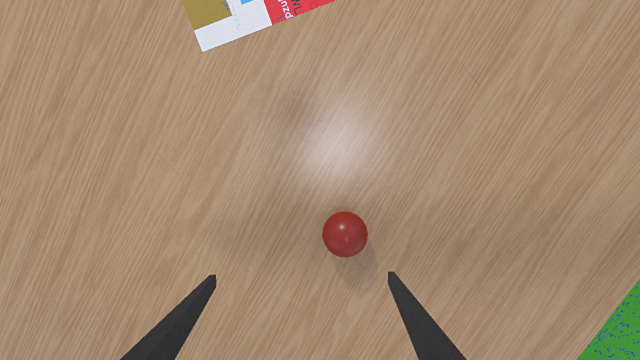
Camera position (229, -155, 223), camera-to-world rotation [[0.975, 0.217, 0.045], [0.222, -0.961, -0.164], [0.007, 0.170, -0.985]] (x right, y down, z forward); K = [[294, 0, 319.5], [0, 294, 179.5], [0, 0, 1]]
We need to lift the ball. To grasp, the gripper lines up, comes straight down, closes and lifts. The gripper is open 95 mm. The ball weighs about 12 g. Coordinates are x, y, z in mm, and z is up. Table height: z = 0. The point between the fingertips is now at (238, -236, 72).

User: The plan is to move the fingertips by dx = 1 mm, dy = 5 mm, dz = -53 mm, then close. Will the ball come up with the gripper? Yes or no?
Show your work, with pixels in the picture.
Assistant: Open fingertips: (243, 238) and (374, 235)
Their height above the table: 20 mm
Way in: clear.
The fingers overlap it by 14 mm from their tips.
Width at the pads: 32 mm
Once gripped, the pads press on it about 10° from head-on.
Weight: about 12 g
Center of mass: (344, 234), 1 mm horizontally from the middle of where it's gripped
The pads can hold that.
Answer: Yes

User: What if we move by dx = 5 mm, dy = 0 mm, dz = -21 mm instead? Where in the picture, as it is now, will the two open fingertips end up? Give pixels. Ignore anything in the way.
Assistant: (235, 264) and (387, 261)

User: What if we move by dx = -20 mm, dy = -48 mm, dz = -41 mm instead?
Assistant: (197, 305) and (329, 302)
